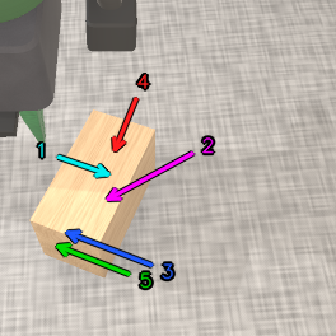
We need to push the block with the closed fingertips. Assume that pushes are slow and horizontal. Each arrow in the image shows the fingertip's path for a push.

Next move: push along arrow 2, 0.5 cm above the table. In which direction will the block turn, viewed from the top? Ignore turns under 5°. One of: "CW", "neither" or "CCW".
CCW
